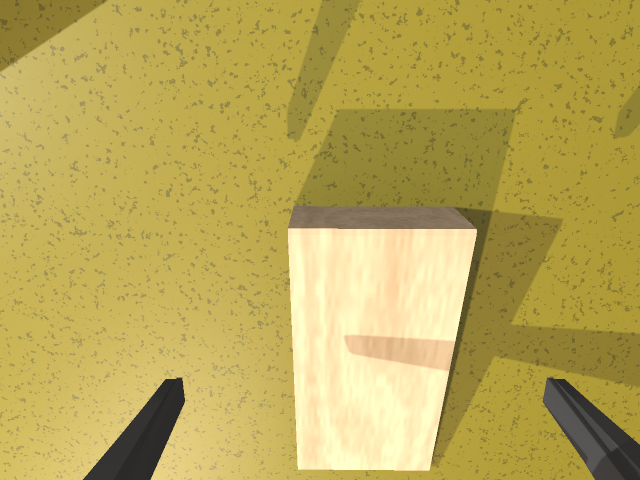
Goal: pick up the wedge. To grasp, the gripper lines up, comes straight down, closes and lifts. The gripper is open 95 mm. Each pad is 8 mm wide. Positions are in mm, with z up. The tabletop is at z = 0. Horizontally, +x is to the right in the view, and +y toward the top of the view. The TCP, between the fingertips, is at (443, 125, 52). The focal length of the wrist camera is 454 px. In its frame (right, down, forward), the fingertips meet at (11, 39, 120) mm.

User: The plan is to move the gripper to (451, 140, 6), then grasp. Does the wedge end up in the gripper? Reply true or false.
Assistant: true
